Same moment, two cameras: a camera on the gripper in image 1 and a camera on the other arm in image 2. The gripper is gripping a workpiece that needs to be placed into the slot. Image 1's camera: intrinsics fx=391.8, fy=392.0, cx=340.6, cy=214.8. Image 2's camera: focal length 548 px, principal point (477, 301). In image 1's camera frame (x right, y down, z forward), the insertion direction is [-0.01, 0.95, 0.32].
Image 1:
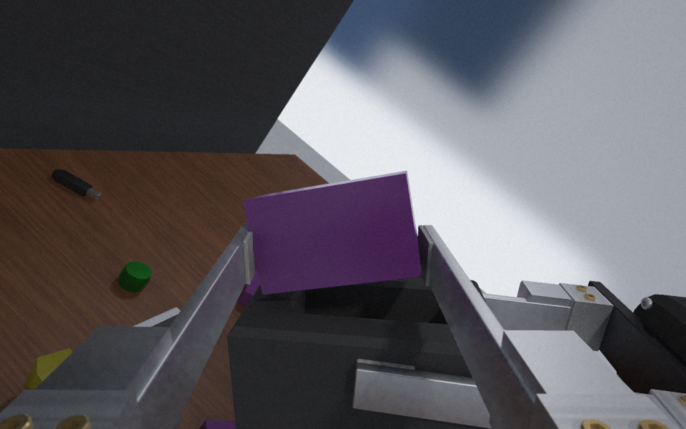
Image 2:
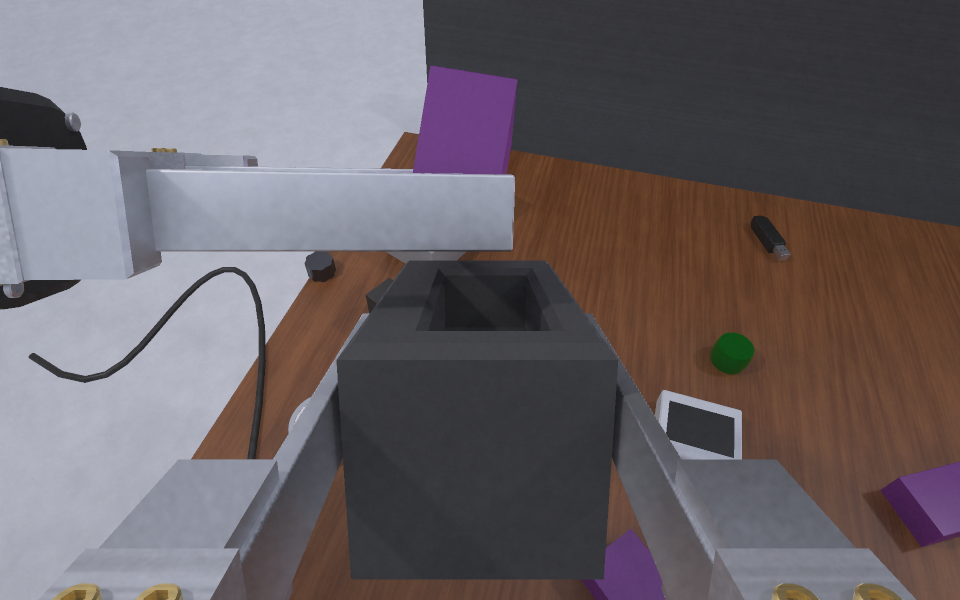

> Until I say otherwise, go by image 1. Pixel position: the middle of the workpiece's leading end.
(343, 277)
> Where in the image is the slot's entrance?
(376, 297)
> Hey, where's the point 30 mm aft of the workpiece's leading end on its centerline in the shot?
(329, 199)
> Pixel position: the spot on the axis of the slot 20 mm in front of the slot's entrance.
(378, 251)
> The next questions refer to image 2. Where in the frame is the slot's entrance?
(487, 292)
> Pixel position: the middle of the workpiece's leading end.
(457, 238)
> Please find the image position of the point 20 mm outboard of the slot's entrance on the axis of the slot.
(487, 215)
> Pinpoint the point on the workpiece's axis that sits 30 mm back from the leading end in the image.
(475, 131)
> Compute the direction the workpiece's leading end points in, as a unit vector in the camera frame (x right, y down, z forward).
[-0.17, 0.99, 0.03]
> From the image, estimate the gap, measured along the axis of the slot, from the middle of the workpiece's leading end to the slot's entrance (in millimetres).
12.3 mm
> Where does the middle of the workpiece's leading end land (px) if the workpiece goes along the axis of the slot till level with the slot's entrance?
(457, 282)
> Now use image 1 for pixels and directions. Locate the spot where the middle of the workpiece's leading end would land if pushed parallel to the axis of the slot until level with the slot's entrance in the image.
(343, 306)
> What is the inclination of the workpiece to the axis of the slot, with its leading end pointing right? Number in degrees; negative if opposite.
+11
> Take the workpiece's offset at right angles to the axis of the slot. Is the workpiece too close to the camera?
Yes.
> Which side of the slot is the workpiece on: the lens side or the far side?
the lens side
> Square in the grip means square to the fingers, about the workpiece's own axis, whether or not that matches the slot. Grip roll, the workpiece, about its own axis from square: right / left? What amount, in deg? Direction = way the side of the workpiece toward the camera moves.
left, 11°
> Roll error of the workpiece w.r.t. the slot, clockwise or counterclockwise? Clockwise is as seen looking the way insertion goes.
clockwise
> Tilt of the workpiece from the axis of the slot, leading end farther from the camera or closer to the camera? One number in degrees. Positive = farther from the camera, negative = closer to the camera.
-11
